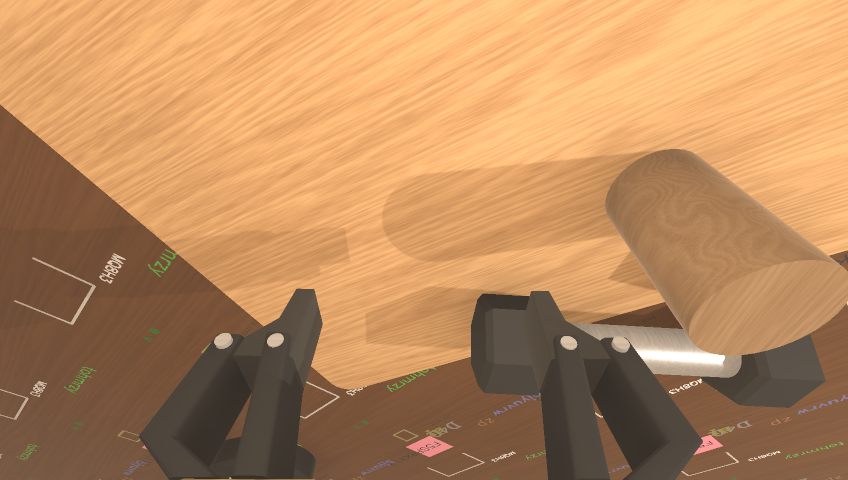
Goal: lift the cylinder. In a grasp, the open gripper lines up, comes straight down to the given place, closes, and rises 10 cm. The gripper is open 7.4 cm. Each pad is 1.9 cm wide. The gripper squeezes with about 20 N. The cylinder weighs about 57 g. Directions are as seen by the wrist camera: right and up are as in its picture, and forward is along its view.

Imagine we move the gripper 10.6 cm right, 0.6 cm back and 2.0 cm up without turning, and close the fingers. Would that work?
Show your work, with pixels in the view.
Open fingertips: [624, 252] and [840, 254]
Their height above the table: 4.5 cm
Way in: clear.
The fingers overlap it by 2.4 cm from their tips.
Width at the pads: 4.1 cm
Once gripped, the pads press on it head-on.
Weight: about 57 g
Center of mass: [699, 241], 0.3 cm horizontally from the middle of where it's gripped
The pads can hold that.
Answer: Yes.

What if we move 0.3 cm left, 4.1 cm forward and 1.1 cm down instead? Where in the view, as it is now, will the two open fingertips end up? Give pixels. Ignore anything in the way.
[337, 315] and [495, 317]

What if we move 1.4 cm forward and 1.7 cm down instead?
[328, 343] and [516, 345]
